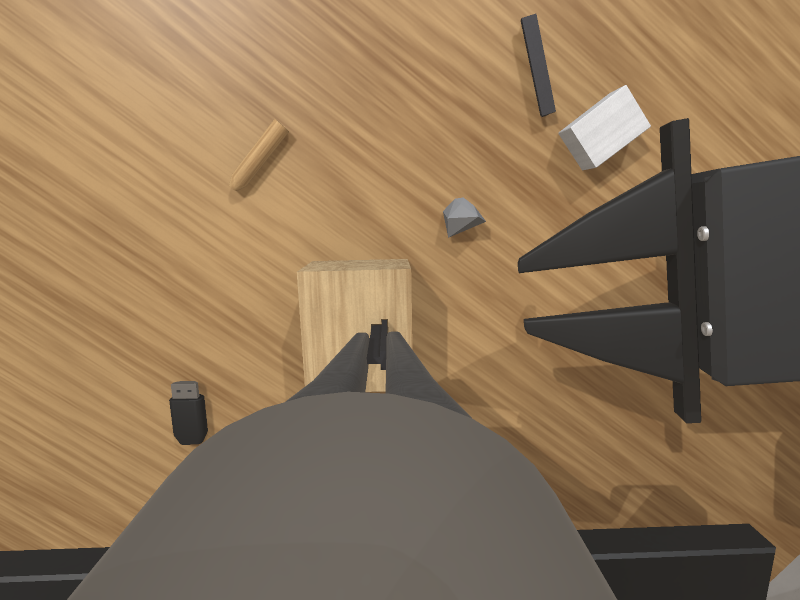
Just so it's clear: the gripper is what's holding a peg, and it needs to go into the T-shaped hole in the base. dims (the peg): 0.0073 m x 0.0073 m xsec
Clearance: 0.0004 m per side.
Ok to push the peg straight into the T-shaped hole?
Yes. It's lined up and straight, so slide it straight in.
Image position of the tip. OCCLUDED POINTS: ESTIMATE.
(379, 327)
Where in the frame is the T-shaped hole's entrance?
(379, 327)
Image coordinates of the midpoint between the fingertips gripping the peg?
(378, 344)
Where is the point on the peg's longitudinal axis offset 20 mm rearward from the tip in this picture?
(378, 340)
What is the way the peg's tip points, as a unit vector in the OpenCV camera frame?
[-0.02, -0.20, 0.98]
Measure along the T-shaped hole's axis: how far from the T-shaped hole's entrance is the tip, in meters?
0.0002 m
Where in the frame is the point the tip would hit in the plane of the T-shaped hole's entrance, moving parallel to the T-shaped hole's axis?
(379, 327)
